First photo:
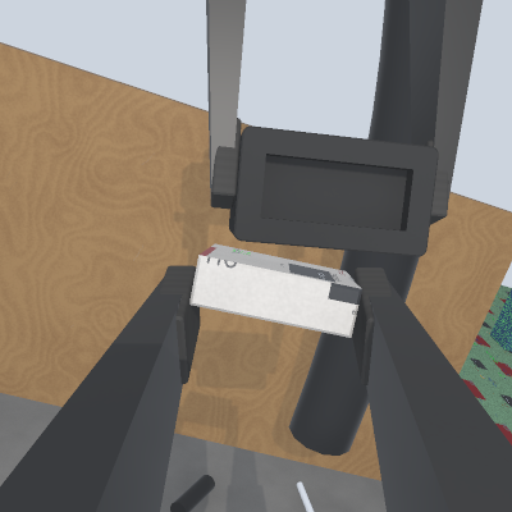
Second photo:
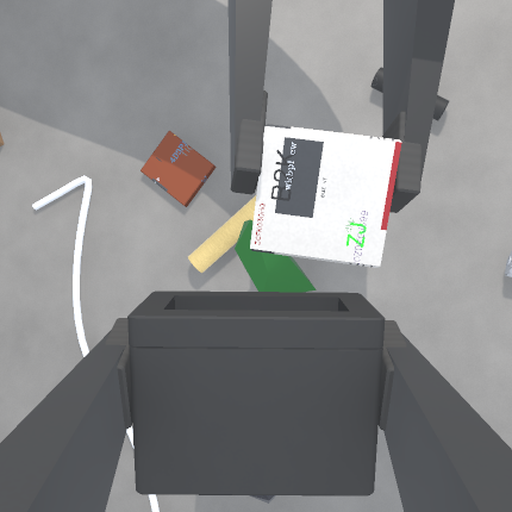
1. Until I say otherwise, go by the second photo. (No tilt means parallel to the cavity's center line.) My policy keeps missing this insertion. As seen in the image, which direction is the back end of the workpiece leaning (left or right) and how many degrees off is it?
Right, 7 degrees
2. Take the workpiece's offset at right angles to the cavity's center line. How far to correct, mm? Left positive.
13 mm
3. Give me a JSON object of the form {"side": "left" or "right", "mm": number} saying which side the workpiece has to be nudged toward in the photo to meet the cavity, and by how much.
{"side": "left", "mm": 13}
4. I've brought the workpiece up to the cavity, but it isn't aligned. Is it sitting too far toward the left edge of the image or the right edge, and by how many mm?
The right edge, 13 mm
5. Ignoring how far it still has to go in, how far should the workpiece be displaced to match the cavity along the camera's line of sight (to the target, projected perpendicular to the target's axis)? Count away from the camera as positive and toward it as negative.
-22 mm
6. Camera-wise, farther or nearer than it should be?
Farther
